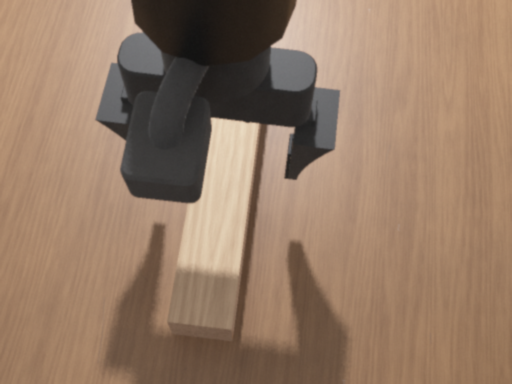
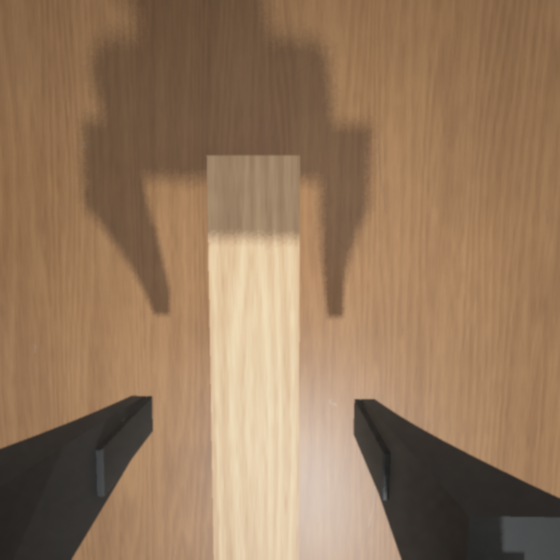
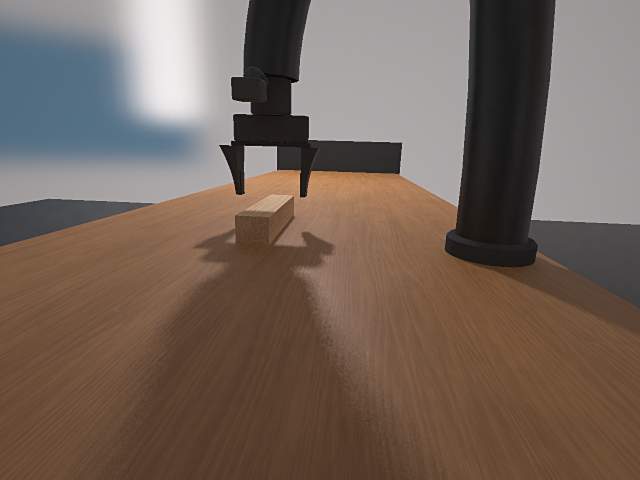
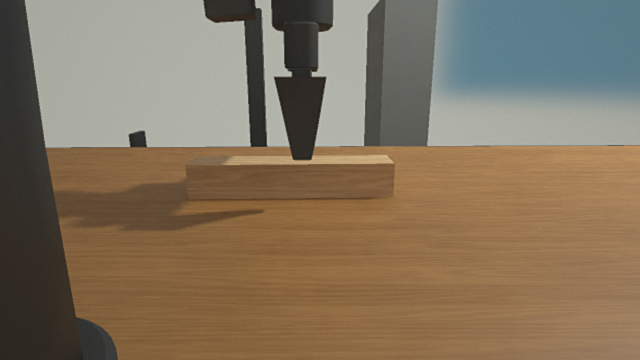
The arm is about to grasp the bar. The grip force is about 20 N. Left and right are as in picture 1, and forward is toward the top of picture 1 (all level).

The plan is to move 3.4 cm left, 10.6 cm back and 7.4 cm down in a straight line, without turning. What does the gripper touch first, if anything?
The table
